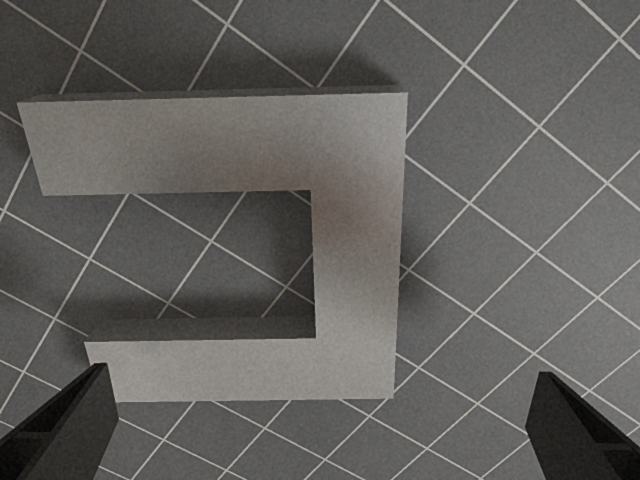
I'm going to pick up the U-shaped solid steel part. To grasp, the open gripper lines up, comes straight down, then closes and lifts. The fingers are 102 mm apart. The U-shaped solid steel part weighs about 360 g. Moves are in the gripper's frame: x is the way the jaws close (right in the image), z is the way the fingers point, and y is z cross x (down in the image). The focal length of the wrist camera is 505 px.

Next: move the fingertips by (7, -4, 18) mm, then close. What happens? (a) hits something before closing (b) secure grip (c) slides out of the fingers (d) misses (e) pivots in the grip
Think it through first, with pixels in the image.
Open fingertips: (162, 336) and (536, 343)
Their height above the table: 7 mm
Way in: a finger hits the U-shaped solid steel part at (156, 369).
Answer: a
